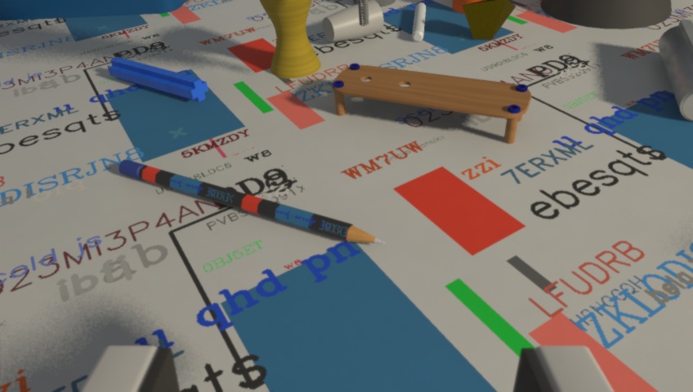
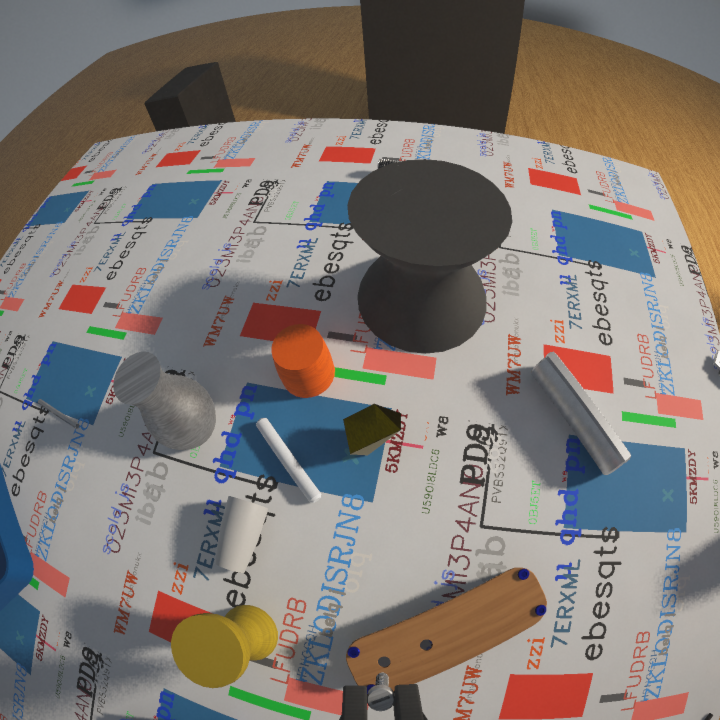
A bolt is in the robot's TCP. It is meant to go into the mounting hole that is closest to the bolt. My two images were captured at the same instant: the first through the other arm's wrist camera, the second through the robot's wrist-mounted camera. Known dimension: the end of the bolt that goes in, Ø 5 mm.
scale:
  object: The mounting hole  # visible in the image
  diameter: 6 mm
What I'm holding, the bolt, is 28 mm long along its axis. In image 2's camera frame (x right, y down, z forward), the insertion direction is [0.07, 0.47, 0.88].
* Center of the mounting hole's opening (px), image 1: (366, 78)
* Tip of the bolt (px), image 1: (364, 24)
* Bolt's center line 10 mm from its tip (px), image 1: (363, 3)
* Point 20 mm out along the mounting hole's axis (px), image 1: (364, 41)
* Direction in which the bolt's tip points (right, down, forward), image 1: [0.07, 0.77, 0.63]
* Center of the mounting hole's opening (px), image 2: (384, 662)
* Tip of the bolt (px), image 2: (382, 677)
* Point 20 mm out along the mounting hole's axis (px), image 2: (383, 673)
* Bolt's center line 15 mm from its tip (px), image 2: (381, 689)
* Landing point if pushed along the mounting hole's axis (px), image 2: (383, 660)
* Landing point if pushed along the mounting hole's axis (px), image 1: (366, 78)
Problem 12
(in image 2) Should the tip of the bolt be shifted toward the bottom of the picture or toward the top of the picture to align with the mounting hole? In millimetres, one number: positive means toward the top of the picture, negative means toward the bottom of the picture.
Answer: -0.7
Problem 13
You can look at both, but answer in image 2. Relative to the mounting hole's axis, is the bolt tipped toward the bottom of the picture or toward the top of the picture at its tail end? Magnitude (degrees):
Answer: 1° down
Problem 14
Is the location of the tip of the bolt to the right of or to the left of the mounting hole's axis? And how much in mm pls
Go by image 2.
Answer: 0.3 mm left
